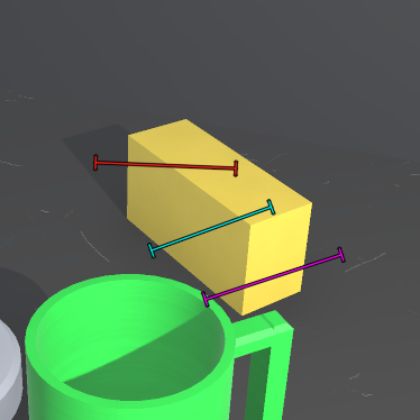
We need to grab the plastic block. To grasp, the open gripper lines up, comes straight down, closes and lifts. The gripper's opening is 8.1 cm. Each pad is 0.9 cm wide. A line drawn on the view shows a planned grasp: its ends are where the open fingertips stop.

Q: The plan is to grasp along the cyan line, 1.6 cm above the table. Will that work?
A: Yes
